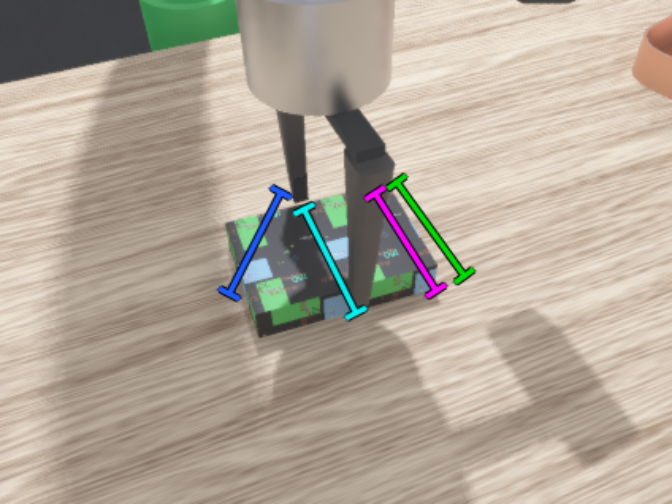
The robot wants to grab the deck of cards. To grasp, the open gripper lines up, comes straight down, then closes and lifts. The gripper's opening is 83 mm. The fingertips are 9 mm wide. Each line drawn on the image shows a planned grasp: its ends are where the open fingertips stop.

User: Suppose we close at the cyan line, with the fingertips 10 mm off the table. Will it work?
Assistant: Yes.
